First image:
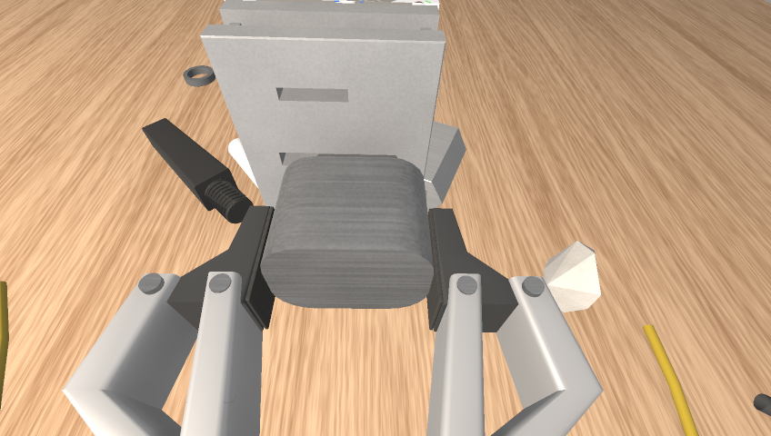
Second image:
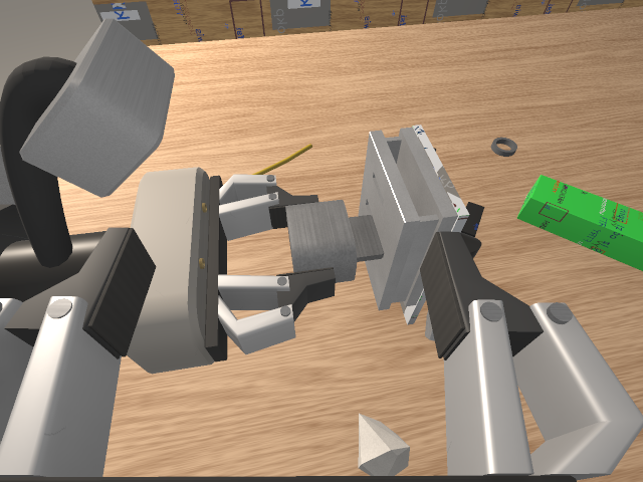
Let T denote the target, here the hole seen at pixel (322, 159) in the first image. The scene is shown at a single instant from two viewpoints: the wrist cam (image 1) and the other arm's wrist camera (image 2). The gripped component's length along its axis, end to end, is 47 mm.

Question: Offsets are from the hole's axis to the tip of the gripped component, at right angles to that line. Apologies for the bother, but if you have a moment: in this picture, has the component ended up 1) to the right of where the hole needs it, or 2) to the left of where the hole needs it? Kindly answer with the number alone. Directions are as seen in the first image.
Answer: 1
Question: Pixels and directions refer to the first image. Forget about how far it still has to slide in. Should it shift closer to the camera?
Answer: No
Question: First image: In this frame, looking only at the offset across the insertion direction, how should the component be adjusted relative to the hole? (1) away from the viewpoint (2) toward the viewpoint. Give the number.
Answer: 1
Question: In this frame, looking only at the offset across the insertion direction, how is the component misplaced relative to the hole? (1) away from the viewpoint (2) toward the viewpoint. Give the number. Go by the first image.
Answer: 2
